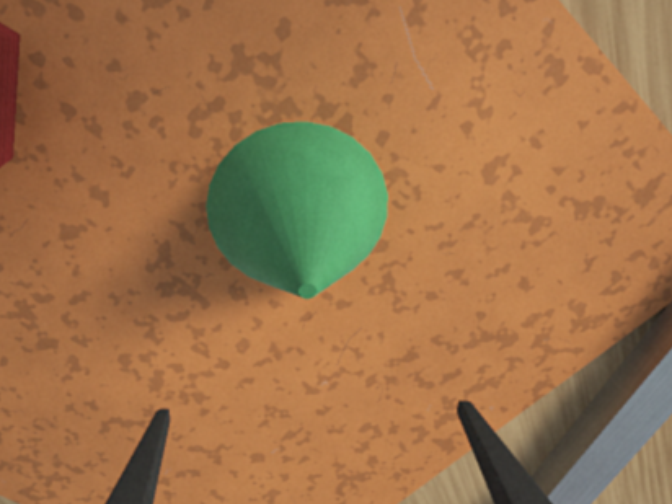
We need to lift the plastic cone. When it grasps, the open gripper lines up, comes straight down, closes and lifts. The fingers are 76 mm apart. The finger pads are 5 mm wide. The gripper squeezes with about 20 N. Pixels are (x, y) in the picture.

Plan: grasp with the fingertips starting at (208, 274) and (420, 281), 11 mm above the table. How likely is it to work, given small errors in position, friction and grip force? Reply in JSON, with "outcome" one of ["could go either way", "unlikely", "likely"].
{"outcome": "unlikely"}
